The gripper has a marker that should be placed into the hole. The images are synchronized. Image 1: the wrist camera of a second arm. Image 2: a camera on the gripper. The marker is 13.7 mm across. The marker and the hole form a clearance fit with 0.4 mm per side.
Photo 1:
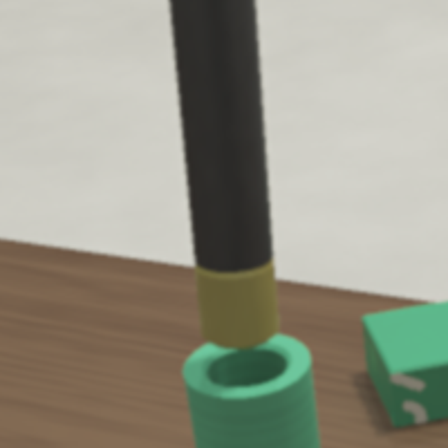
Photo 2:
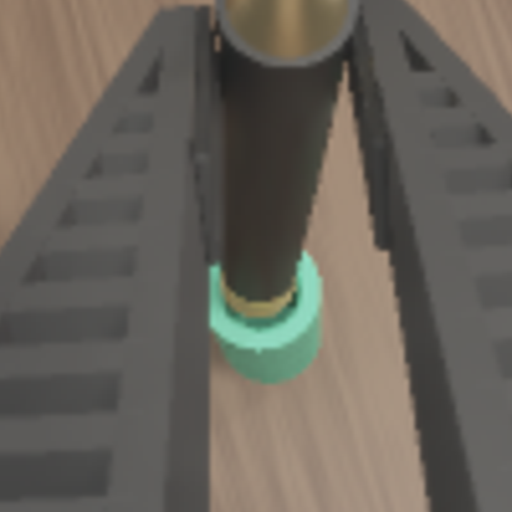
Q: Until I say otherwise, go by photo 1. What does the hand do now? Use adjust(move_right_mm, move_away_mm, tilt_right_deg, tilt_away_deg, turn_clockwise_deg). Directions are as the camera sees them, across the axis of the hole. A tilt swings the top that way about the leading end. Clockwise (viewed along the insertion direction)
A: adjust(0.4, 0.0, -3, -3, 0)
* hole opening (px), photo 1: [246, 364]
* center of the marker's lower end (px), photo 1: [240, 335]
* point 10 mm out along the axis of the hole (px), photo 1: [239, 314]
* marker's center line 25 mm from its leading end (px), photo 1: [229, 199]
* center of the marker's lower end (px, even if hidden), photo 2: [257, 282]
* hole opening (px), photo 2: [260, 290]
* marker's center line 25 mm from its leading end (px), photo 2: [260, 251]
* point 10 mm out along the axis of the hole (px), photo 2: [257, 279]
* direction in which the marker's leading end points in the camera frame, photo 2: [-0.02, 0.34, 0.94]
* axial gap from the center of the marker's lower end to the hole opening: 6.0 mm
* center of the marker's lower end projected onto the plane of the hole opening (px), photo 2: [258, 289]
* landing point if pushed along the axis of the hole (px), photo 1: [244, 364]

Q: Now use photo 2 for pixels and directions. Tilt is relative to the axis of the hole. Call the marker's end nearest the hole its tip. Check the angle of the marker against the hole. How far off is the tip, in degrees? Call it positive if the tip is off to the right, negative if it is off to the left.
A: -4°

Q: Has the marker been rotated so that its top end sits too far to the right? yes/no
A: yes
